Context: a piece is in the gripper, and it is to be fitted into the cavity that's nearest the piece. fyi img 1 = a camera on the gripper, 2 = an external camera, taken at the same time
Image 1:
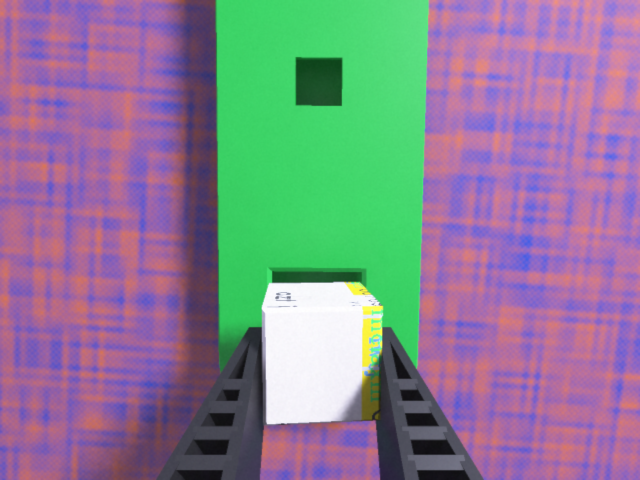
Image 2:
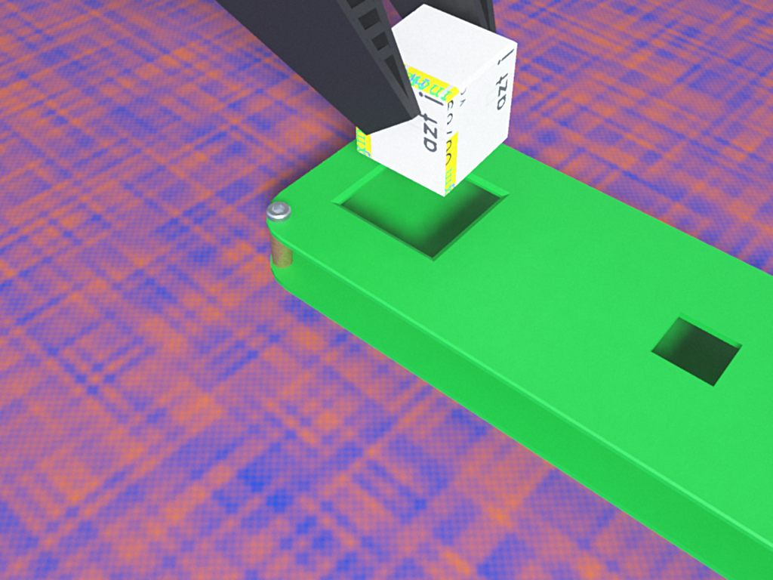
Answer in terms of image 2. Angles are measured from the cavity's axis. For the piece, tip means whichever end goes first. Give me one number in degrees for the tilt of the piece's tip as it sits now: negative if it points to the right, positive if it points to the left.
-3°

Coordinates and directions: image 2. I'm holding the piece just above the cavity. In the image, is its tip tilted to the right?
Yes

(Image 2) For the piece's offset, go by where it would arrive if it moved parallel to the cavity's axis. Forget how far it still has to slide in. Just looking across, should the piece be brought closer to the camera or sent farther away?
farther away

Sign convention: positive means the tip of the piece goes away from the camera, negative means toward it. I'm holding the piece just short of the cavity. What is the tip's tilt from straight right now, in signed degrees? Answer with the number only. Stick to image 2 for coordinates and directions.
4

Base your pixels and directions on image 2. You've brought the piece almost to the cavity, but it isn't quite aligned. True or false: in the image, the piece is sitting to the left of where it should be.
False
